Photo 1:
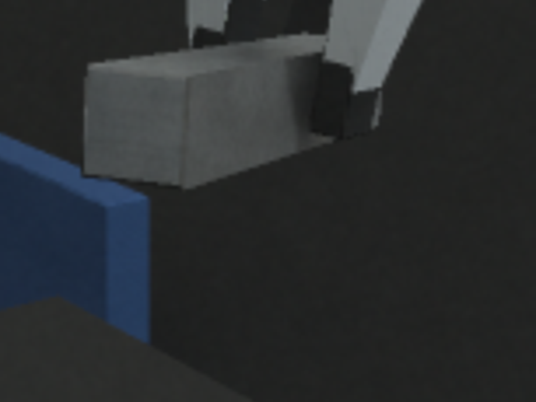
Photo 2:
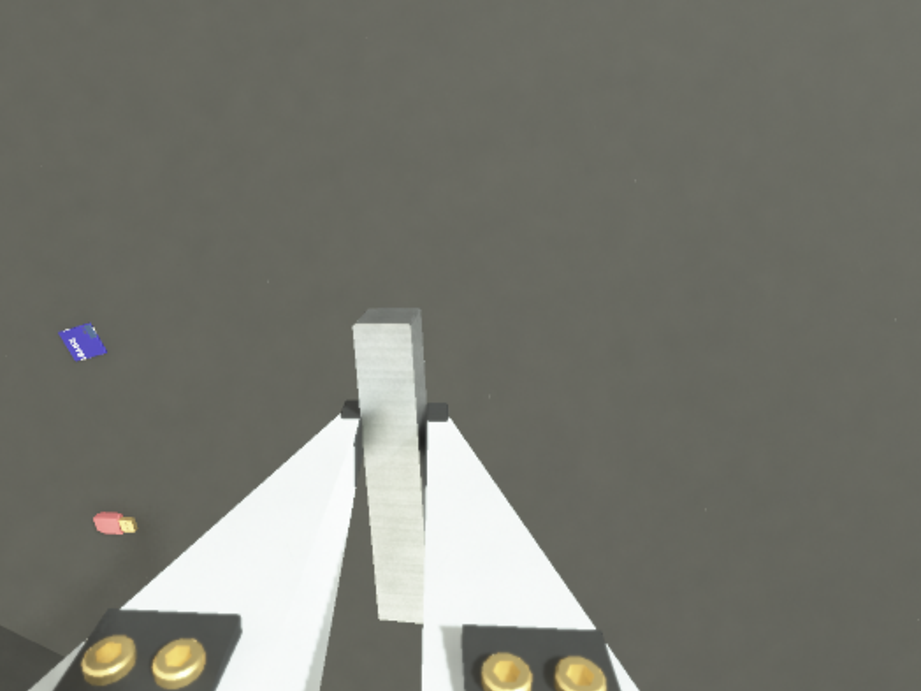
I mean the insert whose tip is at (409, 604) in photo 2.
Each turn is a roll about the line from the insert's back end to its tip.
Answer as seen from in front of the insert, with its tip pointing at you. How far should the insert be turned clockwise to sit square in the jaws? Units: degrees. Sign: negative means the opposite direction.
9
